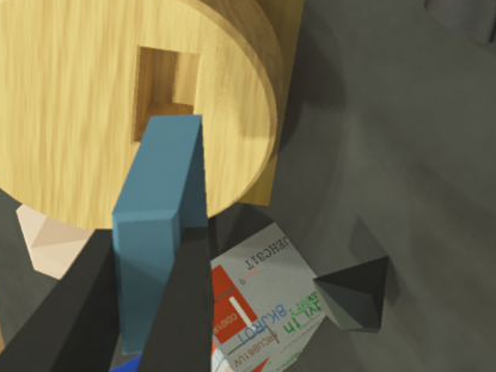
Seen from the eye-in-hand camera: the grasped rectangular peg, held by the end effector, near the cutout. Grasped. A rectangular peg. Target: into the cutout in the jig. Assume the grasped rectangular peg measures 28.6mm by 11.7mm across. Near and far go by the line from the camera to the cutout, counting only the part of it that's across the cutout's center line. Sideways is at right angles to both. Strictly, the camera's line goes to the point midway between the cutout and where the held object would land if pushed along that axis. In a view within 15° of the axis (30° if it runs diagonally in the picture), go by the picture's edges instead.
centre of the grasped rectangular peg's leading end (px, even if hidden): (180, 169)
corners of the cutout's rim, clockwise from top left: (139, 47), (199, 56), (189, 150), (133, 143)
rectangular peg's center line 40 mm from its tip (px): (153, 270)
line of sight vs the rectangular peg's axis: 28°
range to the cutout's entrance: 22.6 cm
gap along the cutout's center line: 30.7 mm
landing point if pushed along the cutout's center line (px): (203, 91)
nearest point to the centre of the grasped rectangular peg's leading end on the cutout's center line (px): (136, 181)
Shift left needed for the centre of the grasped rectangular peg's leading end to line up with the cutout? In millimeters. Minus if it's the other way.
9.0
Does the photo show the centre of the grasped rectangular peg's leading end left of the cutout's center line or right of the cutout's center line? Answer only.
right
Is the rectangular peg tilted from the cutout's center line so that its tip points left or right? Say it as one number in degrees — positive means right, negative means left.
0
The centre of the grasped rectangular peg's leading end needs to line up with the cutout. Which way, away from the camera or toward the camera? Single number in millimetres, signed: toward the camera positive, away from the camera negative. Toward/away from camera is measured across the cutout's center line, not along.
-6.9
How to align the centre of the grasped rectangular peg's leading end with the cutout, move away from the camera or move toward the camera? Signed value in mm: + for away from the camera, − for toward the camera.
6.9
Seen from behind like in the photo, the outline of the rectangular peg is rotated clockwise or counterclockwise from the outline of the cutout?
counterclockwise
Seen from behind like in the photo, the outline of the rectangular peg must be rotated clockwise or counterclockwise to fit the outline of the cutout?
clockwise
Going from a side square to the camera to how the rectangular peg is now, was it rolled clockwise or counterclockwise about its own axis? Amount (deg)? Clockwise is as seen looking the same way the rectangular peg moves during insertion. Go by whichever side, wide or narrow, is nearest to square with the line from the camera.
counterclockwise, 17°
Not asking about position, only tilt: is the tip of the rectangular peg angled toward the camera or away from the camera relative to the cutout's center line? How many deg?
away, 16°
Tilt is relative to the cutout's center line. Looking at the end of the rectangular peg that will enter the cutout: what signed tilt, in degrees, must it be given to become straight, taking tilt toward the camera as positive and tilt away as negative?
16°
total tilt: 16°
